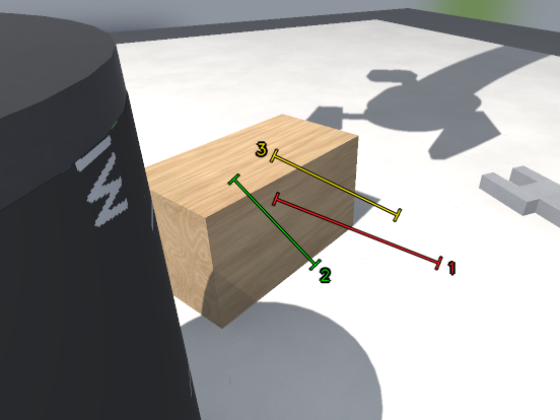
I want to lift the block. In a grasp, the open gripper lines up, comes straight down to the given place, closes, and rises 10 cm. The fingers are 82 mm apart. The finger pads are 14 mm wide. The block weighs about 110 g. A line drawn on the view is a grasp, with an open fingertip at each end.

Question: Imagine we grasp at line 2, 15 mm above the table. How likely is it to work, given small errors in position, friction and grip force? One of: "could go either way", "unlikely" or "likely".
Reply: likely
